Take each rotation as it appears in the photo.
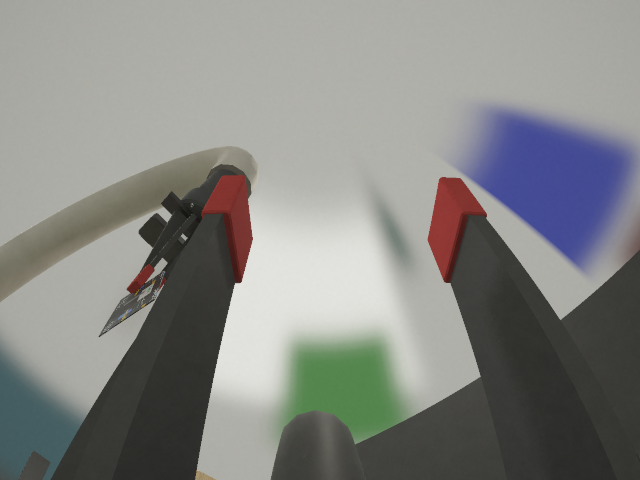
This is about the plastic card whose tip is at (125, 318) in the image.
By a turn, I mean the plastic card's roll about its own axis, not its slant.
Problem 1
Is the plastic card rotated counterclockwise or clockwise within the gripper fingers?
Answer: Clockwise
